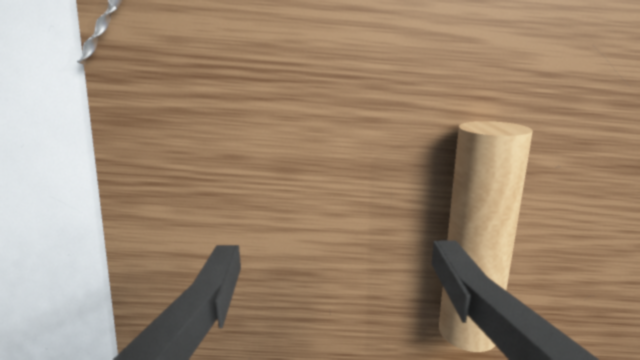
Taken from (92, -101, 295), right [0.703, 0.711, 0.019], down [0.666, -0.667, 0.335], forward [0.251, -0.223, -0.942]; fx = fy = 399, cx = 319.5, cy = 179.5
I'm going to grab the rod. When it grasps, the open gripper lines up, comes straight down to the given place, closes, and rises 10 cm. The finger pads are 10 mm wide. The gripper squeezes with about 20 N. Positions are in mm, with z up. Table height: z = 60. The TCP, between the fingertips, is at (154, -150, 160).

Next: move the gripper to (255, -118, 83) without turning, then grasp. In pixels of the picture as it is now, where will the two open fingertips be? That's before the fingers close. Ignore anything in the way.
(420, 261) and (540, 259)

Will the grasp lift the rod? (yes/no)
yes

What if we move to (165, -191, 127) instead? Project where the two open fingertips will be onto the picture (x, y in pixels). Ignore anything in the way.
(212, 288) and (362, 285)
